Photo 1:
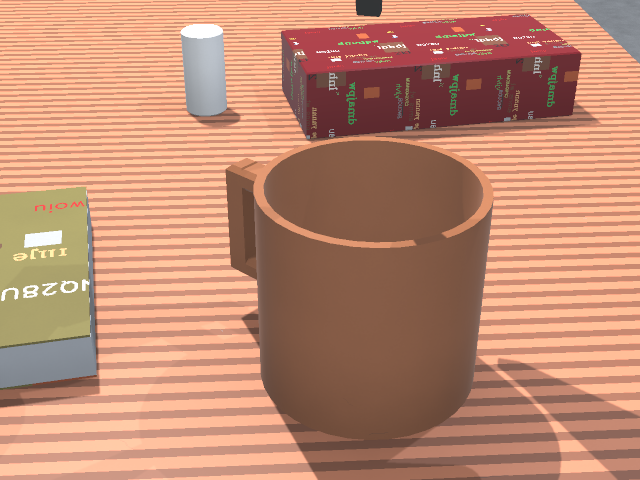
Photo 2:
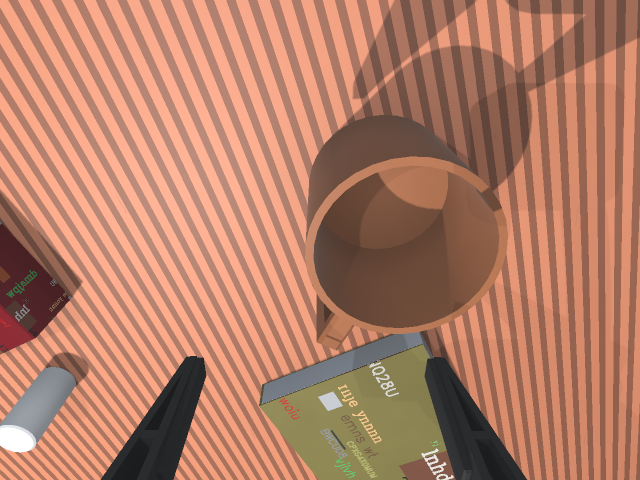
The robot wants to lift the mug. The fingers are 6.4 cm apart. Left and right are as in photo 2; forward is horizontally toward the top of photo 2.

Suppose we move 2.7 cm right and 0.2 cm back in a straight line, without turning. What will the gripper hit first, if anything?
Nothing
